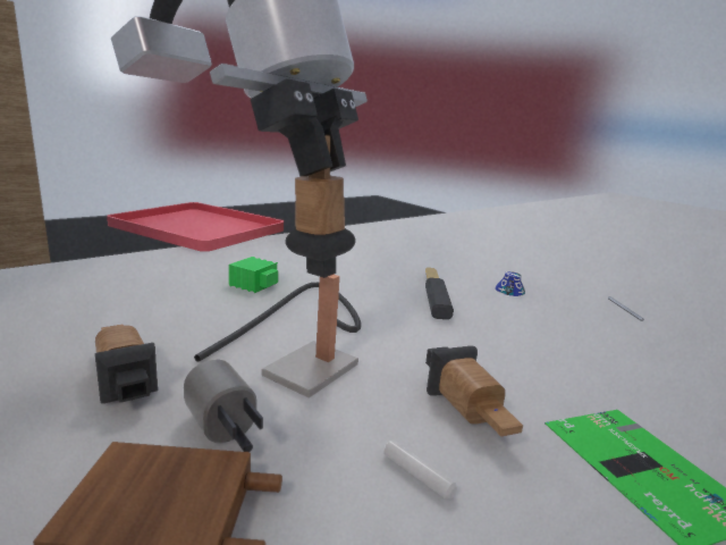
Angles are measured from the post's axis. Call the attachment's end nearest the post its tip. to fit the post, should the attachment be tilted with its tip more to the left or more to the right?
left
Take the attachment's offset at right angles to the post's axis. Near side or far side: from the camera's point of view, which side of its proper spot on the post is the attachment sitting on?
Near side
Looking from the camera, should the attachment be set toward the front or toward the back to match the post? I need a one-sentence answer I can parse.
It should be set toward the back.
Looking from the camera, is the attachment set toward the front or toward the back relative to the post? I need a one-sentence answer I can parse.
It is set toward the front.
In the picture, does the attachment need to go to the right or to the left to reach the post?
It needs to go to the right.
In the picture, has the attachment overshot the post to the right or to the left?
It has overshot to the left.
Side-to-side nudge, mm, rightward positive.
5.1 mm
